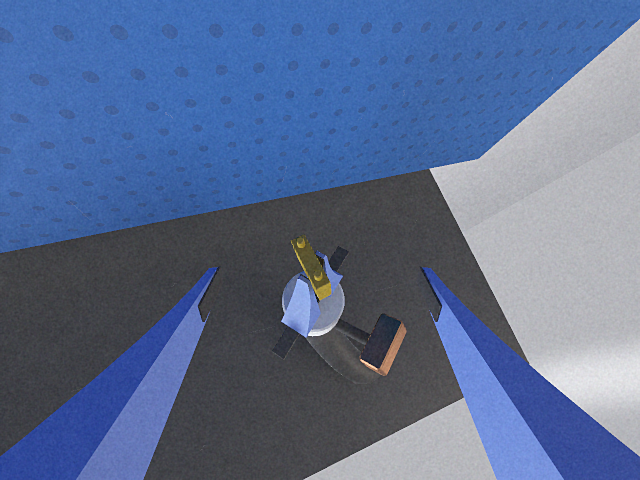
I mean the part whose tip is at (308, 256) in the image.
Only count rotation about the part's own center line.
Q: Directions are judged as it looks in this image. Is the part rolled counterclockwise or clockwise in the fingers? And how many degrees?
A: Clockwise, 32°

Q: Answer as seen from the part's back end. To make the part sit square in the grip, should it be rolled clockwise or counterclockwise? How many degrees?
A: Clockwise, 32°

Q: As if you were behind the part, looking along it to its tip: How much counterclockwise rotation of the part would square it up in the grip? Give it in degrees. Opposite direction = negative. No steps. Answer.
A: -32
